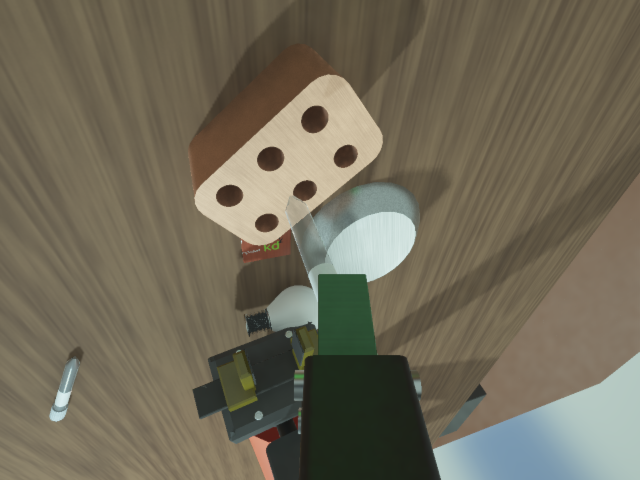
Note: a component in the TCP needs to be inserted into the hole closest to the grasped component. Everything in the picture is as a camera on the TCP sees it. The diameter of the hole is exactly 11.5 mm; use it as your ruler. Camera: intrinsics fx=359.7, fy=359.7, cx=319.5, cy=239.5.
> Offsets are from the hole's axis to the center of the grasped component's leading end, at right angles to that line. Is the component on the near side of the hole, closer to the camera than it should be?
No

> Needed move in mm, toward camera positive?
2.1 mm

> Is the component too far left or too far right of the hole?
right

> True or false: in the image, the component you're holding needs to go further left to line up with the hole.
True

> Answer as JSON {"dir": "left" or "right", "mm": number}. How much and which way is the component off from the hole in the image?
{"dir": "right", "mm": 1.2}

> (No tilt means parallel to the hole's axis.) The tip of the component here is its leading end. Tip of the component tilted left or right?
Right

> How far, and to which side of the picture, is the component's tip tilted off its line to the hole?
2° to the right
